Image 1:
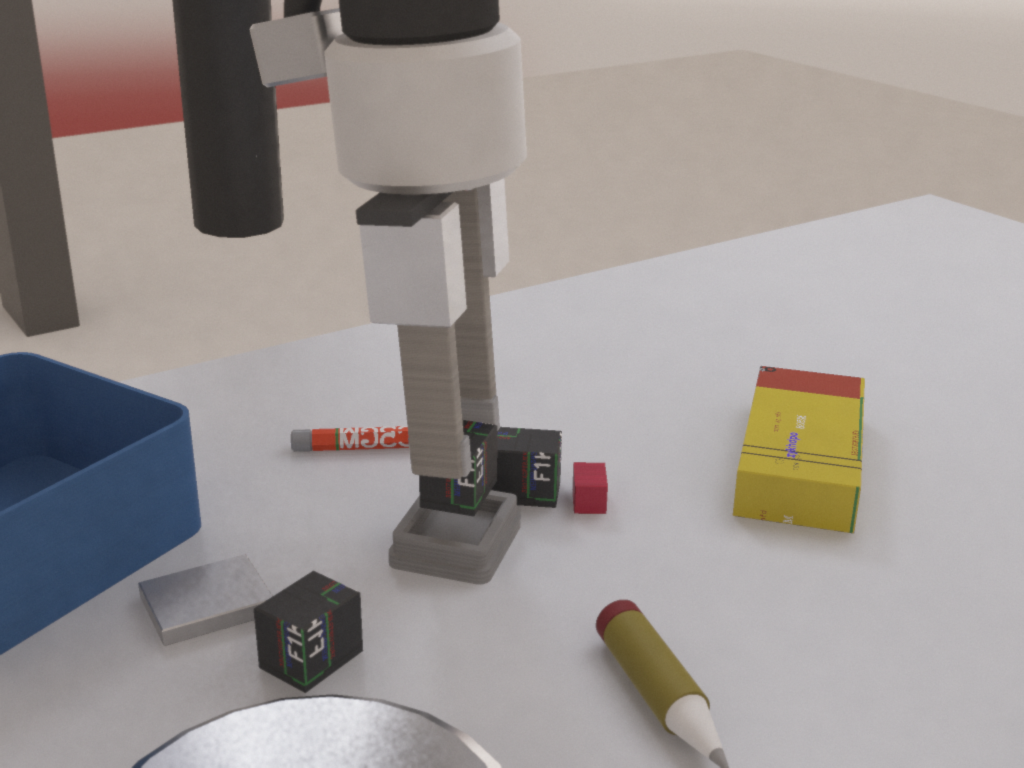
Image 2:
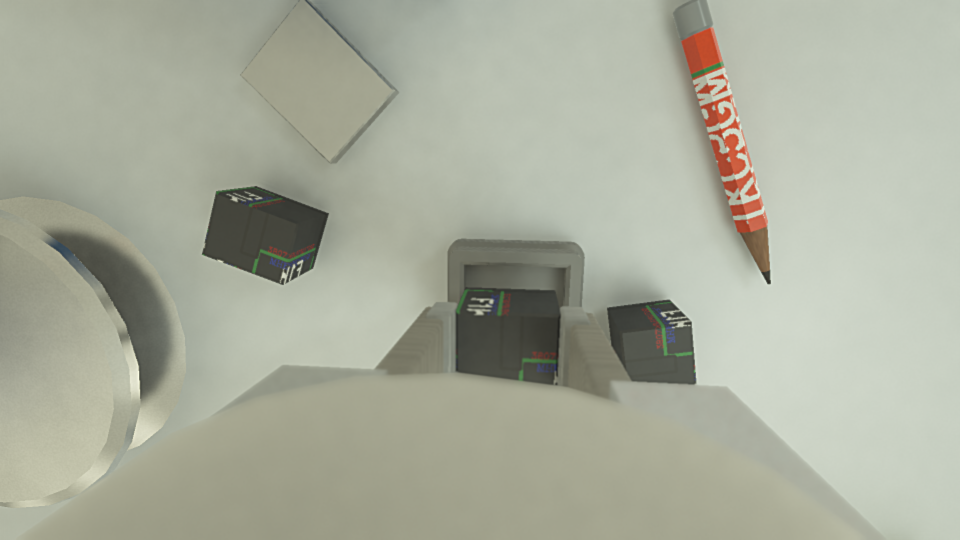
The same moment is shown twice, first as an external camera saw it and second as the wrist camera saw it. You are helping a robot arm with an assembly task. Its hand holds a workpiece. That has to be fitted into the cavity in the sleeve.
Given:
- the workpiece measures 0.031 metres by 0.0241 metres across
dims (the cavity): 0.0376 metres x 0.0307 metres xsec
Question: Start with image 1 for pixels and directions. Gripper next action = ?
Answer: It's lined up and straight, so push it straight in.
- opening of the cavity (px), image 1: [456, 514]
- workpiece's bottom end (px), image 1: [459, 495]
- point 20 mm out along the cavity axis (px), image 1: [455, 473]
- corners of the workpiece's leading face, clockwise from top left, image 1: [445, 474], [494, 482], [473, 516], [422, 507]
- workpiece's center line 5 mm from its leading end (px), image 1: [459, 484]
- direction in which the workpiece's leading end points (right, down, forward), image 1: [-0.01, 0.90, 0.43]
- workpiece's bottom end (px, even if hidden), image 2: [509, 321]
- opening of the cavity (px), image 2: [513, 307]
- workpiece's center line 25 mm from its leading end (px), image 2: [507, 347]
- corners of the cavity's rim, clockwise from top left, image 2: [463, 265], [566, 268], [562, 348], [463, 343]
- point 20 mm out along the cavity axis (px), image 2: [512, 325]
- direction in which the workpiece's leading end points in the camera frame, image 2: [0.08, -0.22, 0.97]
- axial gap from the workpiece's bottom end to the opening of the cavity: 10.7 mm
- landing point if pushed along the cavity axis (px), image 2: [510, 311]
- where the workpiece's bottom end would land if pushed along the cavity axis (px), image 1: [459, 516]
